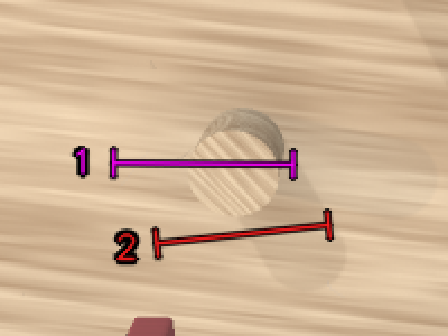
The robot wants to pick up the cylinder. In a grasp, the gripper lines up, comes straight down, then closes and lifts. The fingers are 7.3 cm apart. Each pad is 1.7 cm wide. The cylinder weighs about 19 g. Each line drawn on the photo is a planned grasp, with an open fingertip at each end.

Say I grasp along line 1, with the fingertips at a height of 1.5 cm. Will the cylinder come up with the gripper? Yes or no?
Yes
